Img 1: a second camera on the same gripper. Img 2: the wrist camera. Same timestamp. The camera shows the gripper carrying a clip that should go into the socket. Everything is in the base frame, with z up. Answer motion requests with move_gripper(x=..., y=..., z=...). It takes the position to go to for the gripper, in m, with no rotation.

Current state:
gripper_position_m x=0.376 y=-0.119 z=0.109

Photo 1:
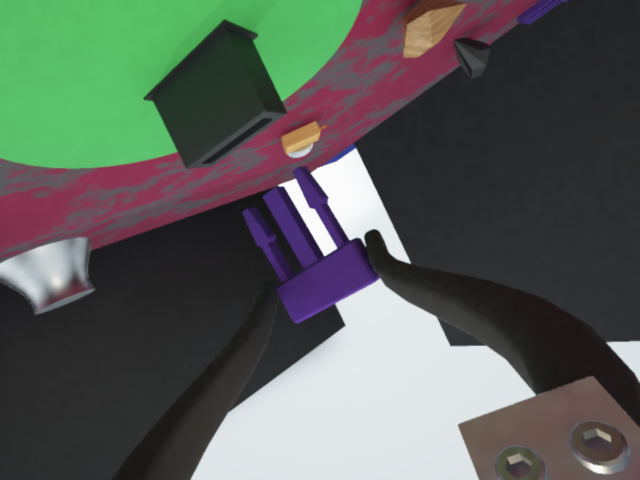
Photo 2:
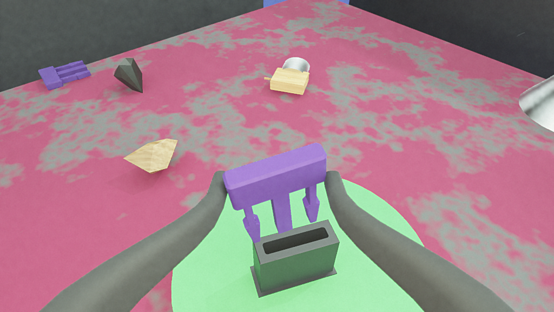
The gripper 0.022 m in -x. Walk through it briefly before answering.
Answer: Now at x=0.376 y=-0.119 z=0.109
Move by x=-0.022 y=0.000 z=0.000
x: 0.376 - 0.022 = 0.354
y: -0.119 + 0.000 = -0.119
z: 0.109 + 0.000 = 0.109
Answer: move_gripper(x=0.354, y=-0.119, z=0.109)
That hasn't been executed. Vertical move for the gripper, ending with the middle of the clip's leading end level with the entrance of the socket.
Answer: move_gripper(x=0.376, y=-0.119, z=0.085)
